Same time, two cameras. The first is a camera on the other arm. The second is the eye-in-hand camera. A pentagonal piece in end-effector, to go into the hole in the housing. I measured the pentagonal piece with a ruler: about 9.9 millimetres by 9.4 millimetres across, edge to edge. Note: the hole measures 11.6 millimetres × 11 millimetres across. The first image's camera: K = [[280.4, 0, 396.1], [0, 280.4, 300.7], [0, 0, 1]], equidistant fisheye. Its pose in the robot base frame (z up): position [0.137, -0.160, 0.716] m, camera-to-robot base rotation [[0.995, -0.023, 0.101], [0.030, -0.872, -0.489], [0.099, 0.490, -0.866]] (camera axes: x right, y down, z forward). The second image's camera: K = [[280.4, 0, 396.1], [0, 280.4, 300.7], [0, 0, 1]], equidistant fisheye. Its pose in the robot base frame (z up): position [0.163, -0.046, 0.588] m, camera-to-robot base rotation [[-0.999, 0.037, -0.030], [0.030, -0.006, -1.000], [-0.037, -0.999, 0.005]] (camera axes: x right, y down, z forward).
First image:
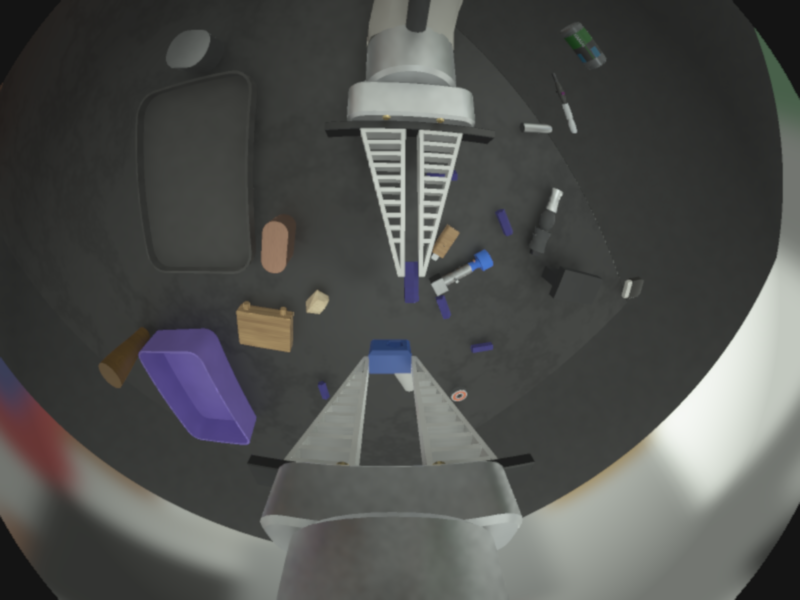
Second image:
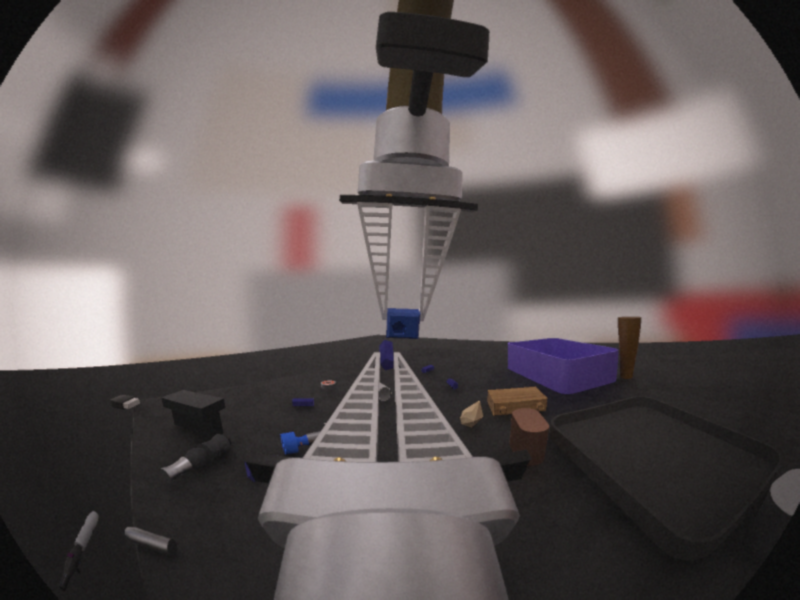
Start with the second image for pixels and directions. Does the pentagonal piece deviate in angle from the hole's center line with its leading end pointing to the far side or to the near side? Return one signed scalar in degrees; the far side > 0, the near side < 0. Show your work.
Leading end at (386, 345)
20 mm back along its center line: (387, 359)
If it were straight, that would be at (386, 356)
The difference has a component of 3.1 px to the far side
At about 1.35 px/mm, that's 3.1 / 1.35 = 2.3 mm
Its tail end leans asin(2.3 / 20) = 7° that way, so its leading end points to the near side
So: -7
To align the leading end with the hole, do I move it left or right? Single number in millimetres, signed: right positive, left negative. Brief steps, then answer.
Leading end at (386, 345), hole at (399, 328)
Gap along the axis ≈ 28.5 mm
Pushed straight in, it lands at (386, 332)
Its miss has a component of 13.0 px left
Scale that way ≈ 1.2 px/mm
Offset = 13.0 / 1.2 = 10.8 mm
So: 10.8
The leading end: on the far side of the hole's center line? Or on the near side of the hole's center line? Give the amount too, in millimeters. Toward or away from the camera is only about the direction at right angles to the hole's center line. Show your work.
The second image: leading end at (386, 345), hole at (399, 328)
The first image: leading end at (411, 301), hole at (395, 343)
Let g be the gap along the axis, d the offset away from the second image's camera, and s the offset to the right in the second image
s ≈ -10.8 mm
In the second image it looks 11.3 mm out along the axis: 0.32 g + 0.94 d + 0.07 s = 11.3
In the first image it looks 27.7 mm out along the axis: 0.91 g + 0.41 d - 0.06 s = 27.7
Solving: g = 28.3 mm, d = 3.2 mm
So: Far side, 3.2 mm
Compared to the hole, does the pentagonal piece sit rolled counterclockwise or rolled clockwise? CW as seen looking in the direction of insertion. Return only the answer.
Counterclockwise
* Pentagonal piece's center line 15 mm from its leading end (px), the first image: (410, 279)
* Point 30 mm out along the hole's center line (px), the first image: (395, 301)
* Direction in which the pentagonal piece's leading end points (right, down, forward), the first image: [0.03, 0.99, 0.17]
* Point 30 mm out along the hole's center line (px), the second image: (400, 341)
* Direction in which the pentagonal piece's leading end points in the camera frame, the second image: [-0.06, -0.34, 0.94]
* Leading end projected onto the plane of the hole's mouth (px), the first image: (410, 341)
